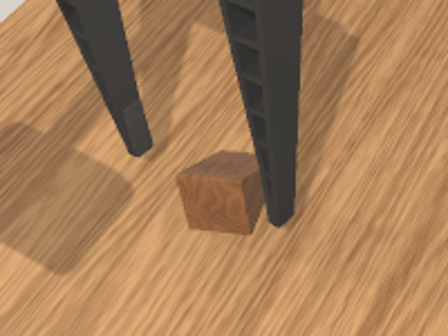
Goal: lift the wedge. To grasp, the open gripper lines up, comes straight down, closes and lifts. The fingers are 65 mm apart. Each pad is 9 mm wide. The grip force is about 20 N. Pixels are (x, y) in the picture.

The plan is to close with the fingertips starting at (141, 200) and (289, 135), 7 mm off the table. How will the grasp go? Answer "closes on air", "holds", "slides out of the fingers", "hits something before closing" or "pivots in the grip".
slides out of the fingers
